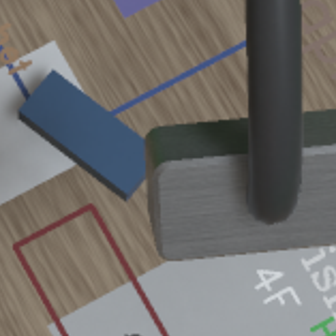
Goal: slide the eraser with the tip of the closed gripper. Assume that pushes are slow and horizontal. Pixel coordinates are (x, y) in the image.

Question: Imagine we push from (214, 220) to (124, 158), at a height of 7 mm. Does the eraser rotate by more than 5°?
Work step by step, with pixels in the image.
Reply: In the image, it goes mostly left.
The center of mass is at (89, 135).
The push's line passes through the center of mass.
Pushing left, through the center of mass, slides it with almost no turn.
Answer: No
